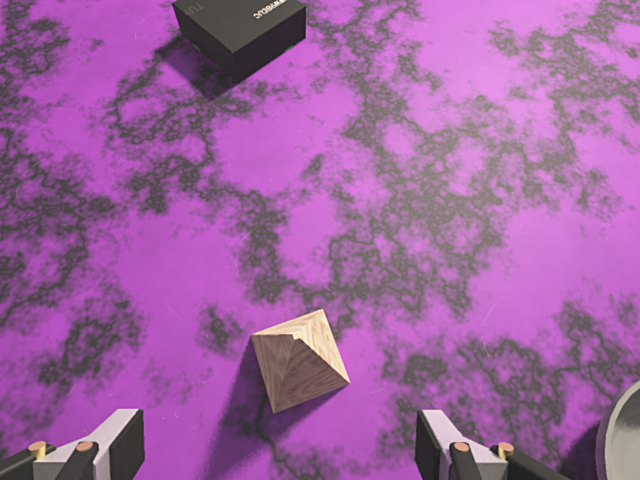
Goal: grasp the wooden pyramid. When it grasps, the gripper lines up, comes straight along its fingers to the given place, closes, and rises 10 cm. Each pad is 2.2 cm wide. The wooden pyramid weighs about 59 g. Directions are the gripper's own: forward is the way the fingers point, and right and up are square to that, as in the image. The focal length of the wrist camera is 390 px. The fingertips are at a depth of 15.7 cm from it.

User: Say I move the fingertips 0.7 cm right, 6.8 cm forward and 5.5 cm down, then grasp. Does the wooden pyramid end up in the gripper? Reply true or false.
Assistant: false

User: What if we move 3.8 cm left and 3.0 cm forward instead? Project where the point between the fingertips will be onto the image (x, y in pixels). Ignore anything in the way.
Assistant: [206, 396]

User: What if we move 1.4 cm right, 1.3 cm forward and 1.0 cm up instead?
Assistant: [315, 394]

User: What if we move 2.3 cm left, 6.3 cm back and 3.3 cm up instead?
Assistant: [164, 464]
